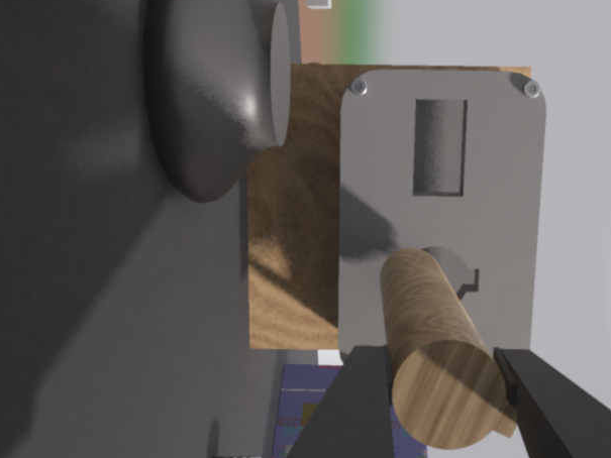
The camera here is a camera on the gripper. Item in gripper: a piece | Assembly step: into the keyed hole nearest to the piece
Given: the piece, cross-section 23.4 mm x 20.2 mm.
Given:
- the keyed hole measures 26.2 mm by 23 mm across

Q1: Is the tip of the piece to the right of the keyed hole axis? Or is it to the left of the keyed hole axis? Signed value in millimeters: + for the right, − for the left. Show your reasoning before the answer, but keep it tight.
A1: Tip at (410, 278), keyed hole at (434, 279)
Gap along the axis ≈ 5.5 mm
Pushed straight in, it lands at (409, 273)
Its miss has a component of 22.4 px to the left
Scale that way ≈ 3.01 px/mm
Offset = 22.4 / 3.01 = 7.4 mm
Answer: -7.4
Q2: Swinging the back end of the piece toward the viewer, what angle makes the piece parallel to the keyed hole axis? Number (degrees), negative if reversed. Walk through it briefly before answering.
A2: If it were straight, the piece would be seen about 20° from end-on
It's seen about 14° from end-on
Its back end leans 20 - 14 = 6° toward the viewer, so its tip points away from the viewer
Answer: -6
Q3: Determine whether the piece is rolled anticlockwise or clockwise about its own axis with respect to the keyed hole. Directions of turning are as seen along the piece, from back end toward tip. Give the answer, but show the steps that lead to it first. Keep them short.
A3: Across its tip, its midline runs from (377, 263) to (443, 293)
Matched to the keyed hole, that would run from (374, 278) to (446, 279)
So it's rolled about 23° clockwise
Answer: Clockwise
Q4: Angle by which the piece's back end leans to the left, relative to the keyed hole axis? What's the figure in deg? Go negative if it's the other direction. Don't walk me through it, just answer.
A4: -2
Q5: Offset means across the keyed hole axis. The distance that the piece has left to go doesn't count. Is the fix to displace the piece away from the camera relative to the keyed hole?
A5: Yes
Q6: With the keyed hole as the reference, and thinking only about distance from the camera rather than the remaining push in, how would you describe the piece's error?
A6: Closer to the camera than the target
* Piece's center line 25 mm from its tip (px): (417, 300)
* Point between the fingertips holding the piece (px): (440, 356)
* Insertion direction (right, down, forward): [0.02, -0.17, 0.99]
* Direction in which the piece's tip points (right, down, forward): [0.02, -0.06, 1.00]
